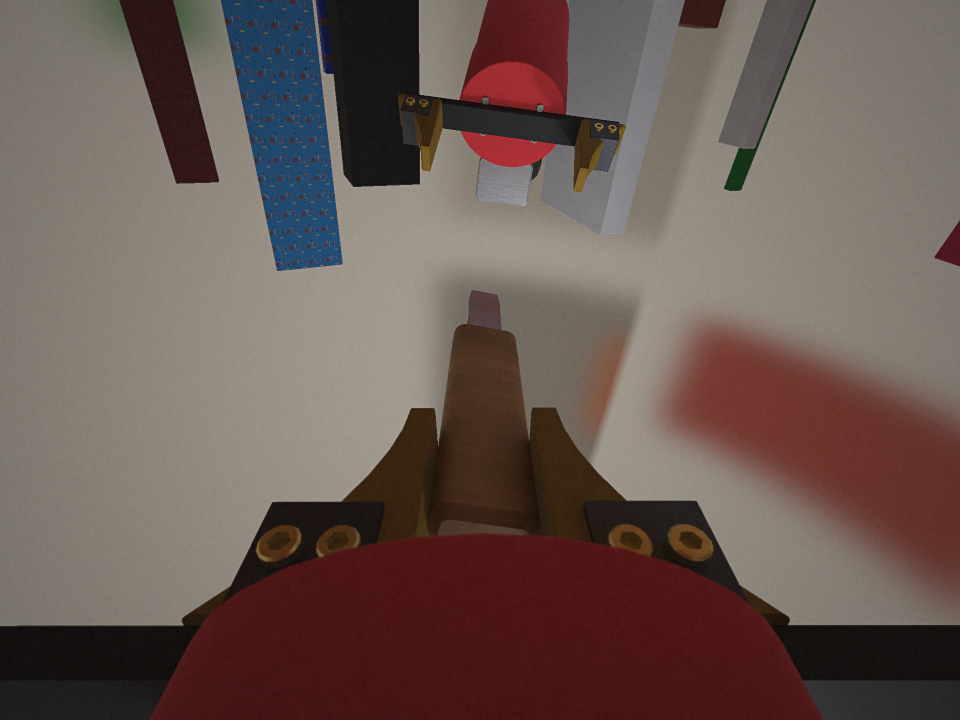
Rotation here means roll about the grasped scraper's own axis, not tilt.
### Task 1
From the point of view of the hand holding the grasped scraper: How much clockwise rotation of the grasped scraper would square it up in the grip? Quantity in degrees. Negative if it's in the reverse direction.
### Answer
-11.5

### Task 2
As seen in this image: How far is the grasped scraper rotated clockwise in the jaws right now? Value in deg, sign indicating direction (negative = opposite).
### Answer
+11.5

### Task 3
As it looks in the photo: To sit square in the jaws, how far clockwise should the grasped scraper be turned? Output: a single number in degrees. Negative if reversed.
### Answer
-11.5

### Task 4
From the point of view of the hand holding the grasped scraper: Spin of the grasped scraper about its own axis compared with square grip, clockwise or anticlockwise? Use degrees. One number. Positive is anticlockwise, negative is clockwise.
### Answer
-11.5

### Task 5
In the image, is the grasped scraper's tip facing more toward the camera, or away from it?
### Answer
Away
